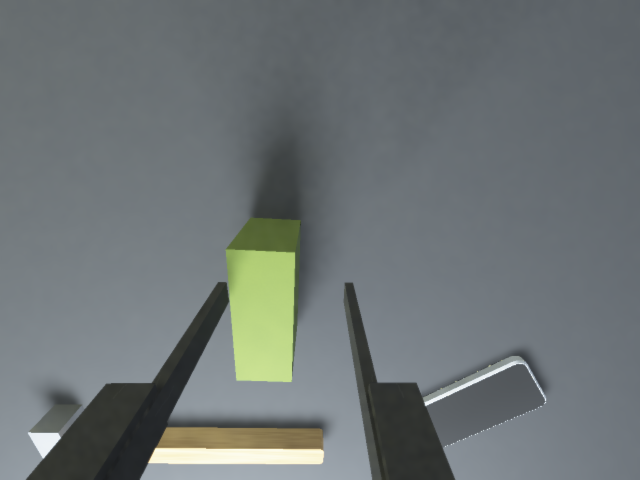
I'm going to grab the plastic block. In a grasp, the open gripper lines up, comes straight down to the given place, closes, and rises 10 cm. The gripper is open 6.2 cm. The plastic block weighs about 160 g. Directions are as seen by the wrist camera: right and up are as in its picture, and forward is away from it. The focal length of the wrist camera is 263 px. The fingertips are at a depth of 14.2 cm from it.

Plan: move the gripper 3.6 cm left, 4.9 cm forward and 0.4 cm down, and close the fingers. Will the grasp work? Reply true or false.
false

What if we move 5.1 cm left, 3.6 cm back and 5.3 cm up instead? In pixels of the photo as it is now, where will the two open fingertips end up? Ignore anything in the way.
[69, 174] and [225, 176]

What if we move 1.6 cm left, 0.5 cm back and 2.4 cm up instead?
[195, 245] and [315, 246]

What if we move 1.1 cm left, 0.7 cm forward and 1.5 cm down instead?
[213, 314] and [323, 314]

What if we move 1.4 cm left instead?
[202, 290] and [317, 291]

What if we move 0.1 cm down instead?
[228, 291] and [343, 292]

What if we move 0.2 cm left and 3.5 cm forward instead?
[244, 280] and [336, 281]
